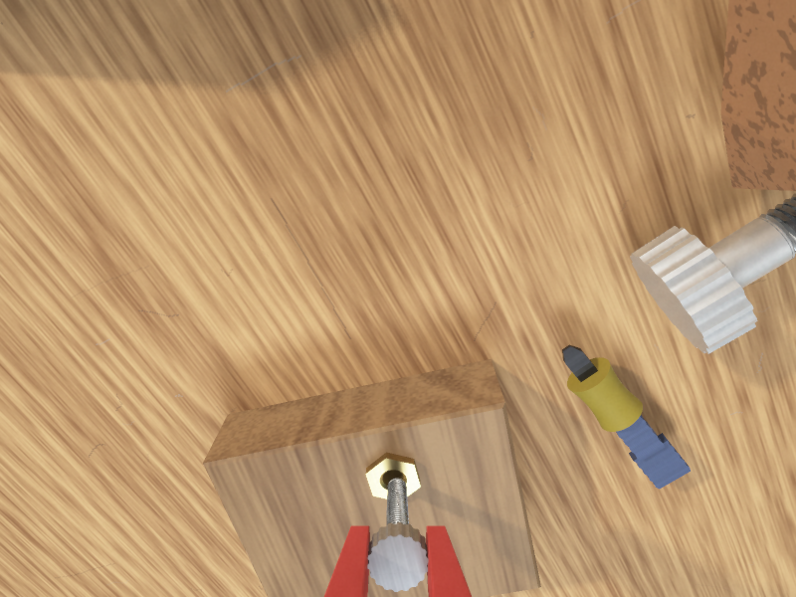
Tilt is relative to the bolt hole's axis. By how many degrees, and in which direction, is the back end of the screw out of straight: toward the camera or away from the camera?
15°, toward the camera
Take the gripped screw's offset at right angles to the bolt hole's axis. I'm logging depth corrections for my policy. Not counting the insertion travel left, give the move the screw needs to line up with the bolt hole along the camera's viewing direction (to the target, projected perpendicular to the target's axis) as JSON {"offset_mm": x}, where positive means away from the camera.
{"offset_mm": -0.8}
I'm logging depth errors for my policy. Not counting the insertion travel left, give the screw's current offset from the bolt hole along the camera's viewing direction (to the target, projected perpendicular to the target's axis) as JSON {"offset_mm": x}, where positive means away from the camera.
{"offset_mm": 0.8}
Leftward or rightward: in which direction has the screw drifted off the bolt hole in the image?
Rightward
